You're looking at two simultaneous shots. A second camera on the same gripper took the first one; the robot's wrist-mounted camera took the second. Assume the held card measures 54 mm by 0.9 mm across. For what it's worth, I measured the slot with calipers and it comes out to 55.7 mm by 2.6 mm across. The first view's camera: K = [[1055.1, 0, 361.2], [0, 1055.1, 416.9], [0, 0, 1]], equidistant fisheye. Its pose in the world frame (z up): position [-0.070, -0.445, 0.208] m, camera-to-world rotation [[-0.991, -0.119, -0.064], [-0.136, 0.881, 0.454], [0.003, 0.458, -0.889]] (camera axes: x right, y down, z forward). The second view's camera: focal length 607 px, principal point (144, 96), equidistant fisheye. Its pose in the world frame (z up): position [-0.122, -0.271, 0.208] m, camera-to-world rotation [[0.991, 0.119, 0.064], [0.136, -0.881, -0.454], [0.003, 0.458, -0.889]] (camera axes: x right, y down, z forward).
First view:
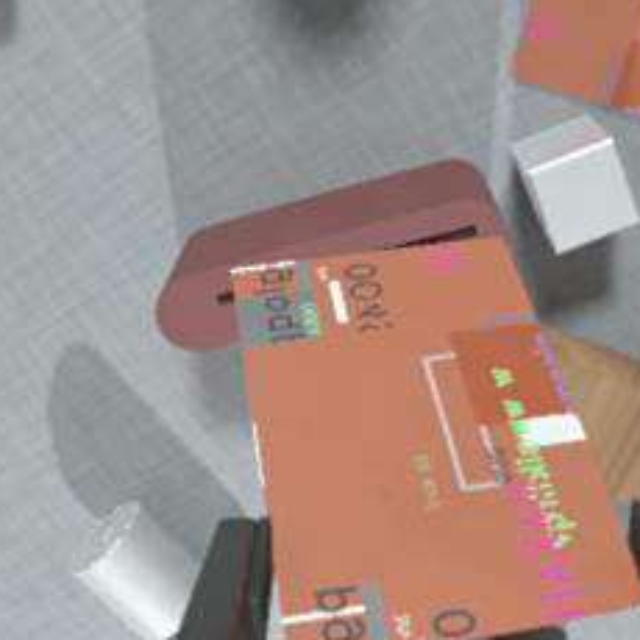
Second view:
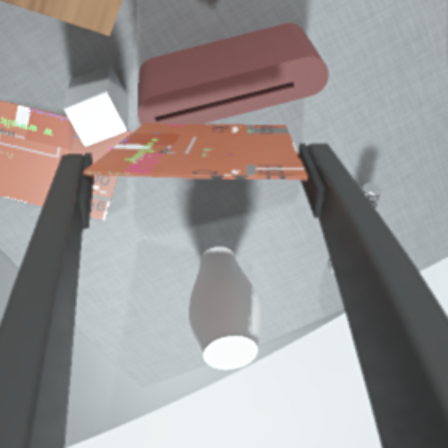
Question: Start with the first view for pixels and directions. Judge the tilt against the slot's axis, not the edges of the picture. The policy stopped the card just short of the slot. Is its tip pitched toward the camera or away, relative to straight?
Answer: Its tip is pitched toward the camera.
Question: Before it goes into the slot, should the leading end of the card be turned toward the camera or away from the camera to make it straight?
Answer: away
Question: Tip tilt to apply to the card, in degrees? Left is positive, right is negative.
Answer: -10°
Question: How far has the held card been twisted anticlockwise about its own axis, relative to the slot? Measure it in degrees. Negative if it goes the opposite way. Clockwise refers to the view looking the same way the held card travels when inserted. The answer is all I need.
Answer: -14
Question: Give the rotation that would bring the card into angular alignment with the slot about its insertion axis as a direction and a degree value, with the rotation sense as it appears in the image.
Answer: anticlockwise 14 deg
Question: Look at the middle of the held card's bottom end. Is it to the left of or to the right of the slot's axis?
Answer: Right
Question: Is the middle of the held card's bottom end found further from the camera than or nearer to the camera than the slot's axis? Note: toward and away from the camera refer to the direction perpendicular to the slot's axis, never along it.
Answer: Nearer
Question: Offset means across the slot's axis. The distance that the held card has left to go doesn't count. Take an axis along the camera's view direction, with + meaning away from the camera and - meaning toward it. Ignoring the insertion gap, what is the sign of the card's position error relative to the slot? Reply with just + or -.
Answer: -
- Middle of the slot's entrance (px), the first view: (345, 265)
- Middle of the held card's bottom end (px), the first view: (368, 253)
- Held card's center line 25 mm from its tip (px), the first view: (393, 341)
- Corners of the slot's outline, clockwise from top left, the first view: (215, 295), (475, 224), (478, 235), (219, 306)
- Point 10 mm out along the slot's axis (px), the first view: (344, 281)
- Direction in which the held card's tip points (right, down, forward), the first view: [-0.18, -0.74, 0.65]
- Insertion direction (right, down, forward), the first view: [0.00, -0.46, 0.89]
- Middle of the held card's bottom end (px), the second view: (214, 125)
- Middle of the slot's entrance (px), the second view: (224, 102)
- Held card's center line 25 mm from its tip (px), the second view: (210, 135)
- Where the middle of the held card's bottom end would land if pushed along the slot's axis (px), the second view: (212, 114)
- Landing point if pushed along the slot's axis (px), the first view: (368, 240)
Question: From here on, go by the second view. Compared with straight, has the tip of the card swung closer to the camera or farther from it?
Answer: farther
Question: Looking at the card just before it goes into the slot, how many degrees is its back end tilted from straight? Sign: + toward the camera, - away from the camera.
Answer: +23°
